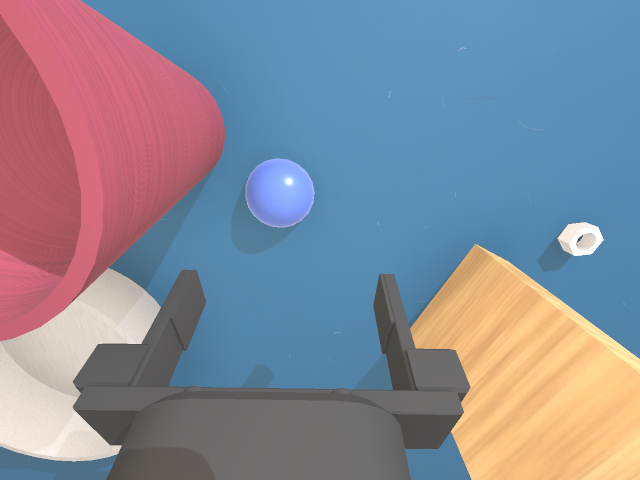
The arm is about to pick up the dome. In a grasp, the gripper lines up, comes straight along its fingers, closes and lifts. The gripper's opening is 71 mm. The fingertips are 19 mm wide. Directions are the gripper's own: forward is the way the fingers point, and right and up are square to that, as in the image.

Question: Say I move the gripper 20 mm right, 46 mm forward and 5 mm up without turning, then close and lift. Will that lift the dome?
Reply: No

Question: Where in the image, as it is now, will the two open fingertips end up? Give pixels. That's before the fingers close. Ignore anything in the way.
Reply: (265, 216) and (401, 219)

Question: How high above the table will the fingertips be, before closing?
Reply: 9 mm
